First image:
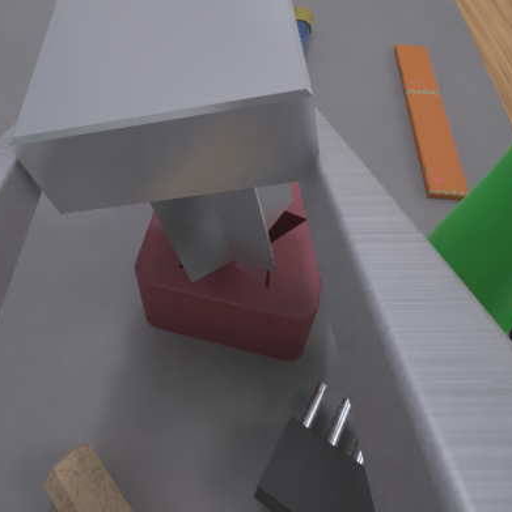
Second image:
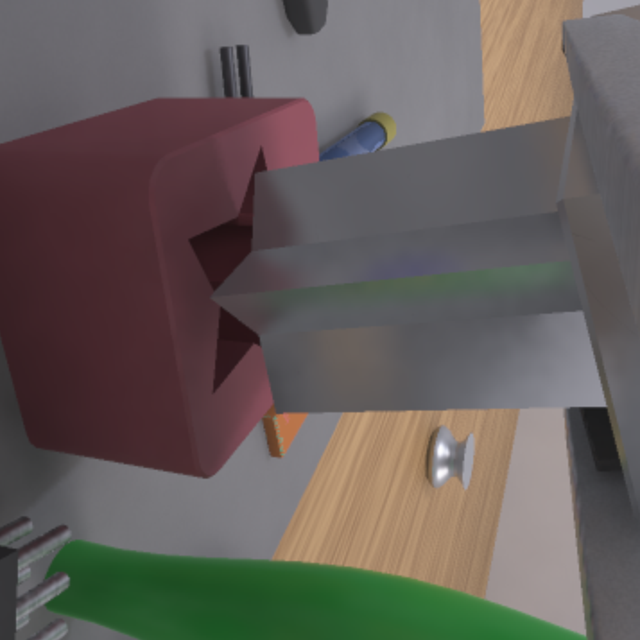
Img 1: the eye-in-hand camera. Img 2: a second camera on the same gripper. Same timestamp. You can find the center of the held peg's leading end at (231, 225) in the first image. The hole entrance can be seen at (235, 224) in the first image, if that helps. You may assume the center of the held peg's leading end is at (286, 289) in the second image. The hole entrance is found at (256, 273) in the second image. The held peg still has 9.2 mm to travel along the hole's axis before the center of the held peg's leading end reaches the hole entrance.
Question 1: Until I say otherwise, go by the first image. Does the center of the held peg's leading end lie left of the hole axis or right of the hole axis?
Left

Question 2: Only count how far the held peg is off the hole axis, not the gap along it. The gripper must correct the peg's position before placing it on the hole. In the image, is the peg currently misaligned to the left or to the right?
To the left

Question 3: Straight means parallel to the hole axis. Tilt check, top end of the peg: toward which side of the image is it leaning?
Left

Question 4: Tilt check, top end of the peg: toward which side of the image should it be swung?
Right

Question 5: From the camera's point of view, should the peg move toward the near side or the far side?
Toward the far side.

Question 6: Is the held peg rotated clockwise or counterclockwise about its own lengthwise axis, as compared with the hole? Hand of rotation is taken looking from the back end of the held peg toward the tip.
Counterclockwise

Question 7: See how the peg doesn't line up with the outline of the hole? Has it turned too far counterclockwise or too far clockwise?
counterclockwise
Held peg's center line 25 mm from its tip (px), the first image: (214, 178)
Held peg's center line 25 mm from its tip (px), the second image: (419, 276)
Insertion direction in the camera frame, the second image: [-0.95, -0.06, 0.29]
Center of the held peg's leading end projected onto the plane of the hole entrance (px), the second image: (239, 285)
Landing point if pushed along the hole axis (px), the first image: (230, 241)

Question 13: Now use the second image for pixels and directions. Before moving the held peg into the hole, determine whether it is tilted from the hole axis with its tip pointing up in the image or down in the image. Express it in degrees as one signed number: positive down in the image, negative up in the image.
9

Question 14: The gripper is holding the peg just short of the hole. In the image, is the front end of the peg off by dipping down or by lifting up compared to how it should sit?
down
